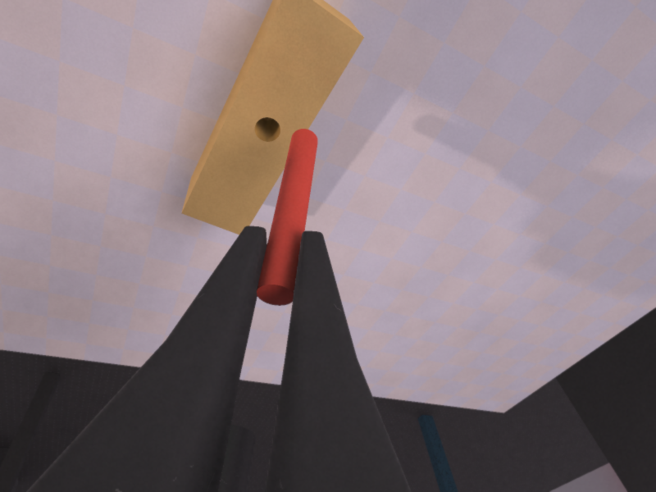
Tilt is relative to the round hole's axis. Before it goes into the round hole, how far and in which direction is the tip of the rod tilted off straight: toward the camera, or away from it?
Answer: 8.8° toward the camera
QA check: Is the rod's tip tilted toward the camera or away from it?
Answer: The tip is tilted 8.8° toward the camera.
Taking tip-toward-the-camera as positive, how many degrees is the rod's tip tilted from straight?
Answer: 8.8 degrees
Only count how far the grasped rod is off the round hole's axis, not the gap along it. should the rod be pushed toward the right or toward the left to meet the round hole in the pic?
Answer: toward the left
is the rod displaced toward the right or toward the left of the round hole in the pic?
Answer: toward the right
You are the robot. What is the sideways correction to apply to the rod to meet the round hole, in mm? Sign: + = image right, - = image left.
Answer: -12.7 mm
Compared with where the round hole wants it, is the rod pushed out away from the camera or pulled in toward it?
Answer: Pulled in
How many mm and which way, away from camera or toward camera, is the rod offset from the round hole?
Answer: 3.3 mm toward the camera.
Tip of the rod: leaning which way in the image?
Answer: Right
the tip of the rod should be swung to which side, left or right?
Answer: left
